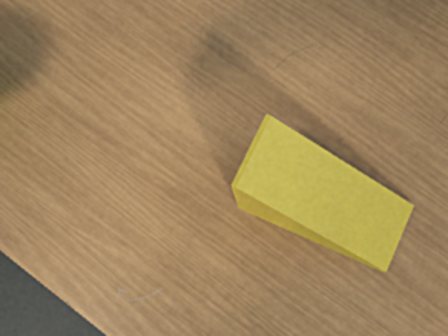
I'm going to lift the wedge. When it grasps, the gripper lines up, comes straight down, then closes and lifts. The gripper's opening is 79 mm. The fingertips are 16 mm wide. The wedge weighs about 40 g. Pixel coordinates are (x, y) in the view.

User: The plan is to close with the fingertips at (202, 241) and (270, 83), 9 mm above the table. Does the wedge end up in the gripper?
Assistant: No
